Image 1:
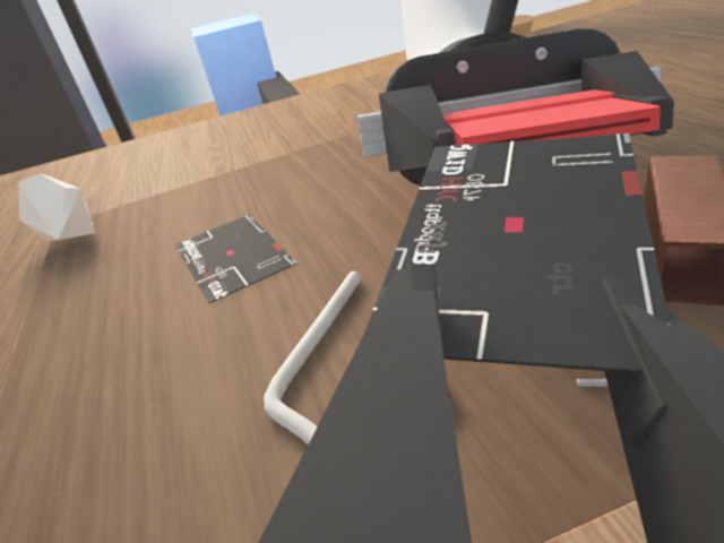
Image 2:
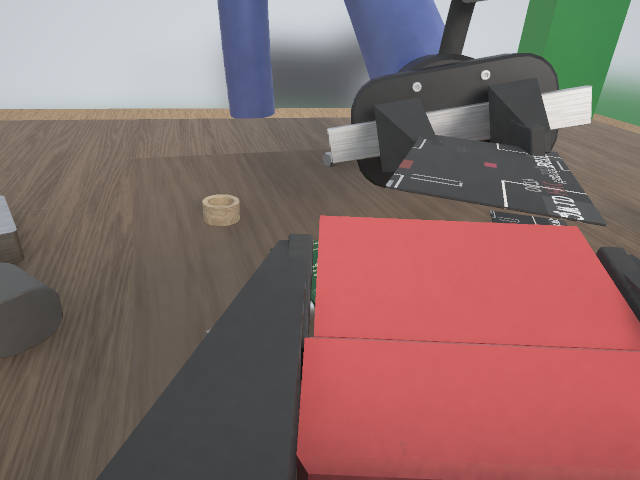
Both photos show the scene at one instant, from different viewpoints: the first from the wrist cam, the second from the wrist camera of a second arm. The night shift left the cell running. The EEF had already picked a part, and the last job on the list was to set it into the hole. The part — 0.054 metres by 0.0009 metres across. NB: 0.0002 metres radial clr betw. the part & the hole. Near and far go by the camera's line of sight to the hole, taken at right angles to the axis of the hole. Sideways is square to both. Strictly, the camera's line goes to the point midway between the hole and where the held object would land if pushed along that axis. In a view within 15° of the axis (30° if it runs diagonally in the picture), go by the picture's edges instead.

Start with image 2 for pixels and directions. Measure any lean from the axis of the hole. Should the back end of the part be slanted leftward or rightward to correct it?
It should be slanted leftward.
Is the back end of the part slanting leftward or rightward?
It slants rightward.
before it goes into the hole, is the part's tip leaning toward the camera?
yes
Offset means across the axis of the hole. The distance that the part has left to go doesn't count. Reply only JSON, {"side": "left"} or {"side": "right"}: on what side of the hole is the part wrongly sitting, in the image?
{"side": "right"}
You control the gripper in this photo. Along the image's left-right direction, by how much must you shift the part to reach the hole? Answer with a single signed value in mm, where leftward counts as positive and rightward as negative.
+12.0 mm
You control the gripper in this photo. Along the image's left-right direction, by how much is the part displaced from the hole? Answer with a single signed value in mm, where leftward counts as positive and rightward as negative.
-12.0 mm
